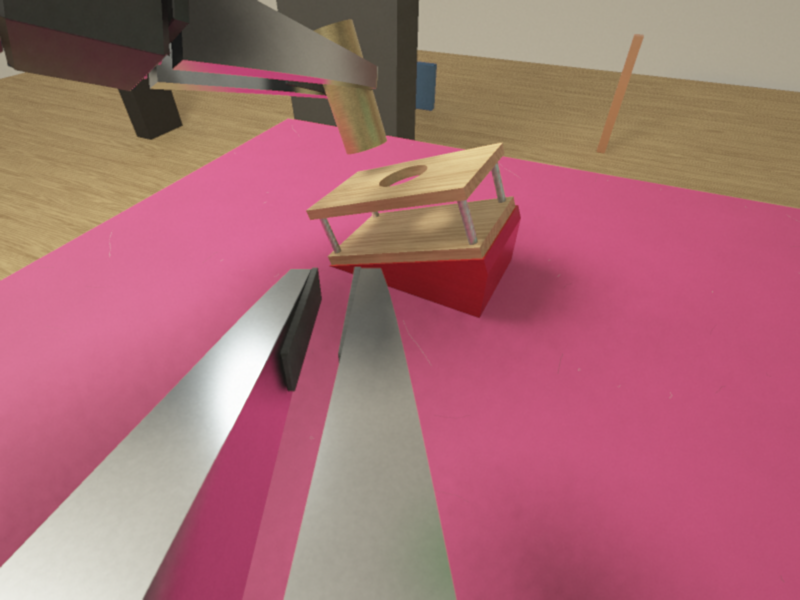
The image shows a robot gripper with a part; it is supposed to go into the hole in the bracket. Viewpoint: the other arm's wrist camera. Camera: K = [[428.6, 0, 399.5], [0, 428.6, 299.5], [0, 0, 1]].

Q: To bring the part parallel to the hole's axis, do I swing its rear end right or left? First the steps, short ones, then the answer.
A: Leading end at [366, 147]
50 mm back along its center line: [341, 65]
If it were straight, that would be at [337, 66]
The difference has a component of 4.1 px right
At about 1.63 px/mm, that's 4.1 / 1.63 = 2.5 mm
Its rear end leans asin(2.5 / 50) = 3° that way, so its leading end points left
=> left
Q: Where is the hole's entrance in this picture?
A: [402, 175]
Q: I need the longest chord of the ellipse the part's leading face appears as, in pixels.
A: 43 px
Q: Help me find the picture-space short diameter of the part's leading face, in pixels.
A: 6 px
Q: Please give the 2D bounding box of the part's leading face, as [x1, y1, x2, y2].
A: [346, 139, 387, 154]
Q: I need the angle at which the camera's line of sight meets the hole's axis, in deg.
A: 75 deg
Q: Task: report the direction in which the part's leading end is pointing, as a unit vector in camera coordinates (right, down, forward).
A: [0.28, 0.84, 0.46]
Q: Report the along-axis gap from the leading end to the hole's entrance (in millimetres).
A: 16.1 mm
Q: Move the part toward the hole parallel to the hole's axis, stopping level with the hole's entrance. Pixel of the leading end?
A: [375, 169]
